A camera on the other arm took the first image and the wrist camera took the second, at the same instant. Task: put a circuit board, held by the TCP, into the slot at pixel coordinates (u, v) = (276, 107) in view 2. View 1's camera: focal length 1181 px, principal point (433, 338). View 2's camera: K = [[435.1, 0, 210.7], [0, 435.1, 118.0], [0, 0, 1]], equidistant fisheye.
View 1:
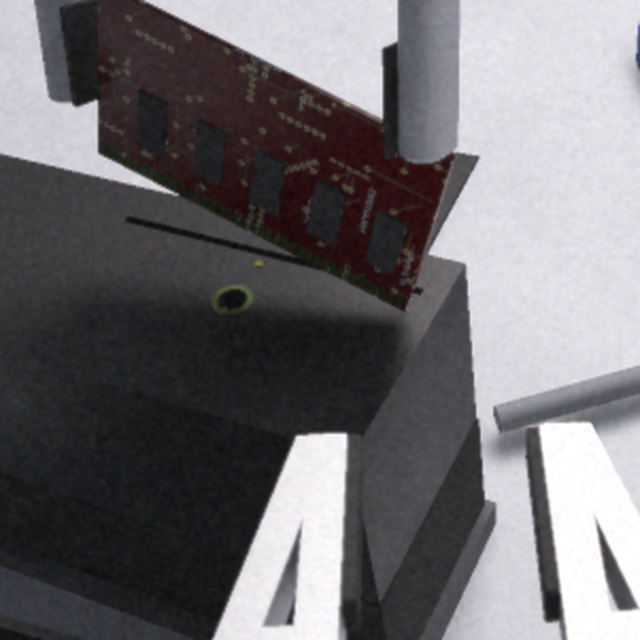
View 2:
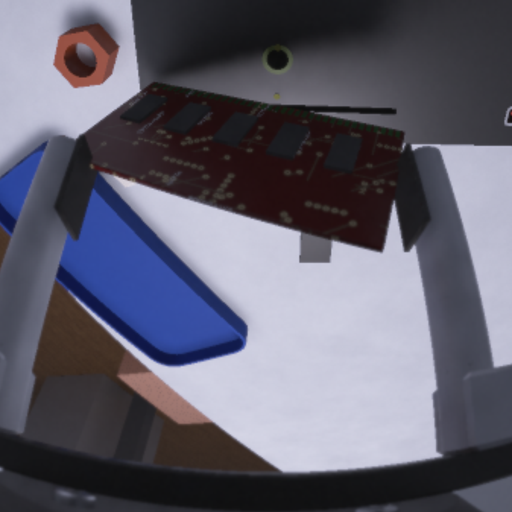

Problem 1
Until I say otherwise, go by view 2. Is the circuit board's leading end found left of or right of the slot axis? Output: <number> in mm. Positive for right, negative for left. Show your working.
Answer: Leading end at (269, 105), slot at (276, 107)
Gap along the axis ≈ 13.1 mm
Pushed straight in, it lands at (270, 88)
Its miss has a component of 7.2 px left
Scale that way ≈ 3.16 px/mm
Offset = 7.2 / 3.16 = 2.3 mm
=> -2.3
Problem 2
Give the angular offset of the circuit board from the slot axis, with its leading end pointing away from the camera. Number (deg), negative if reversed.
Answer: -3
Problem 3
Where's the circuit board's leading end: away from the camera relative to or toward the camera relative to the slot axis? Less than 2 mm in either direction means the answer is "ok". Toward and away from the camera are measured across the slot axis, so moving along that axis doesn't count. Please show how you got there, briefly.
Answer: View 2: leading end at (269, 105), slot at (276, 107)
View 1: leading end at (250, 230), slot at (267, 253)
Let g be the gap along the axis, d the offset away from view 2's camera, and s the offset to the right in view 2
s ≈ -2.3 mm
In view 2 it looks -0.4 mm out along the axis: 0.43 g + 0.9 d + 0.02 s = -0.4
In view 1 it looks 5.8 mm out along the axis: 0.76 g + 0.5 d + 0.42 s = 5.8
Solving: g = 13.4 mm, d = -6.8 mm
=> toward
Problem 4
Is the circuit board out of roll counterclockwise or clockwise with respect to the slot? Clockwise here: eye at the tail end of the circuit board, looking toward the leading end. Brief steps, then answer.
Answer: Across its leading end, its midline runs from (158, 84) to (398, 132)
Matched to the slot, that would run from (158, 87) to (399, 128)
So it's rolled about 2° clockwise
=> clockwise
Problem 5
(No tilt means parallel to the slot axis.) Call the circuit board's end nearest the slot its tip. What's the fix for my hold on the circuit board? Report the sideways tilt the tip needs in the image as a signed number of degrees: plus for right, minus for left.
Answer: -17°
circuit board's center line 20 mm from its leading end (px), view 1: (260, 163)
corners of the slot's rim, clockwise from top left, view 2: (160, 101), (393, 108), (392, 114), (160, 107)
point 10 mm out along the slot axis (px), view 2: (275, 121)
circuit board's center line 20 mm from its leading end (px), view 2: (242, 140)
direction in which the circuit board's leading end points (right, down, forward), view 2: [0.44, -0.45, 0.78]
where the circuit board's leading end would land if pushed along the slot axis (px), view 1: (260, 274)
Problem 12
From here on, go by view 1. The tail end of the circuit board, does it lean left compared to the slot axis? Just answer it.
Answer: no
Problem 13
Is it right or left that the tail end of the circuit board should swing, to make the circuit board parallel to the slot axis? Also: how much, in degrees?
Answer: 15 degrees left
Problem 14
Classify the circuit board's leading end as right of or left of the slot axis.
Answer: left
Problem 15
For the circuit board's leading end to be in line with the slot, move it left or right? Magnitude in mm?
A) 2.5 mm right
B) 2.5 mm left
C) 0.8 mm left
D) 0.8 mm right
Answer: A
